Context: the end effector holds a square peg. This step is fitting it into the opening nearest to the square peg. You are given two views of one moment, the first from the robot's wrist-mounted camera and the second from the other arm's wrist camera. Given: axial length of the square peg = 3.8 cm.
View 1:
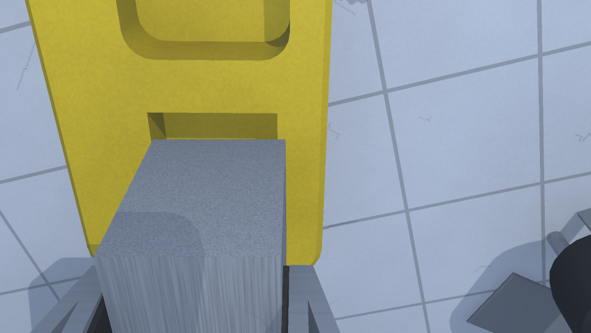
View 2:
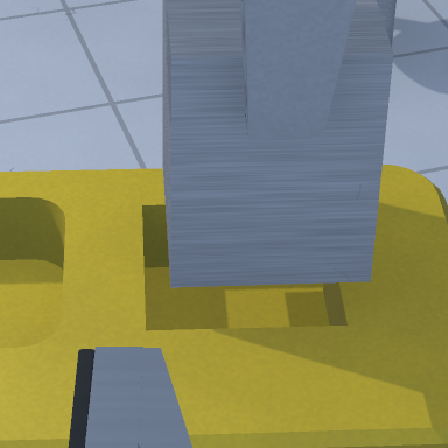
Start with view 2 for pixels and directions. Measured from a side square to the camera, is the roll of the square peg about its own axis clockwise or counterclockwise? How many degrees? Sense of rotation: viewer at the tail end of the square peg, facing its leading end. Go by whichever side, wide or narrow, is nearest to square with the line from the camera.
Counterclockwise, 7°
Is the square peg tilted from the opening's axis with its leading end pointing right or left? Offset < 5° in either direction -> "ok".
ok
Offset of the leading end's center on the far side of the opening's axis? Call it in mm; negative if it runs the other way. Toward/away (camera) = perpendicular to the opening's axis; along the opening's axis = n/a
2
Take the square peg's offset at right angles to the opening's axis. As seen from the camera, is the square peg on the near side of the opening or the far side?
far
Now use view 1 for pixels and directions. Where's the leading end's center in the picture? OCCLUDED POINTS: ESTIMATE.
x=223, y=194
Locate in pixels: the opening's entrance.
x=216, y=168
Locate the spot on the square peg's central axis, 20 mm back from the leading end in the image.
x=211, y=252
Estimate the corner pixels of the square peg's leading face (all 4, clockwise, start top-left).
x=152, y=139, x=285, y=139, x=286, y=243, x=169, y=243
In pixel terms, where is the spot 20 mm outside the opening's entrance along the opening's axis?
x=203, y=220
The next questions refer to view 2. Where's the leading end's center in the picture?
x=261, y=221
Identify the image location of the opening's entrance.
x=239, y=262
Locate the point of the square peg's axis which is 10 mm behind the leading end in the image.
x=264, y=167
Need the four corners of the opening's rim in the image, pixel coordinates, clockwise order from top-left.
x=142, y=205, x=322, y=201, x=347, y=325, x=146, y=330
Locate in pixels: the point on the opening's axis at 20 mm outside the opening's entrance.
x=243, y=152
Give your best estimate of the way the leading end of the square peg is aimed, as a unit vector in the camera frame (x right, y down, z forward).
[-0.01, 0.84, 0.54]
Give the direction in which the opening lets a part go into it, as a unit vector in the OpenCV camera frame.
[-0.01, 0.84, 0.54]
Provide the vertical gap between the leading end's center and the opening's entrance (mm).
6 mm
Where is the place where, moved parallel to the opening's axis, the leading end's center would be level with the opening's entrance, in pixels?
x=260, y=252
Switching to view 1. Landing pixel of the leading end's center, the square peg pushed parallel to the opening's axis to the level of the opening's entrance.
x=226, y=180
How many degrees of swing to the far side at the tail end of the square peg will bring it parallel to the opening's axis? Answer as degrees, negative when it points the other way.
0
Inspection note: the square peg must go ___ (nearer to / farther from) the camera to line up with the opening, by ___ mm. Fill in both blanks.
Nearer to, 3 mm
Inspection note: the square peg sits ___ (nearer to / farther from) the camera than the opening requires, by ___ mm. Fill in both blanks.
Farther from, 3 mm
